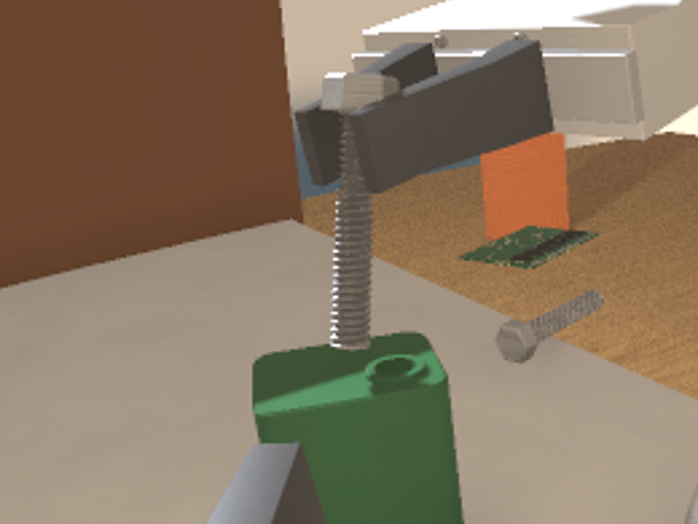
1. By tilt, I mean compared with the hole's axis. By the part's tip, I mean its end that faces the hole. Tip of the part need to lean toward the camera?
No
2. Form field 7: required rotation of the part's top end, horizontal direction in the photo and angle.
Left, 8.7°
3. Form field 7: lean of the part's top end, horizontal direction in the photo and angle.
Right, 8.7°
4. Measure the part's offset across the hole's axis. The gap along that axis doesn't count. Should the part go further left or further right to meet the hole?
right
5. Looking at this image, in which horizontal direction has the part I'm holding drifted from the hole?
To the left.
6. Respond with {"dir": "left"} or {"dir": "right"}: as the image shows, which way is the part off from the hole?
{"dir": "left"}
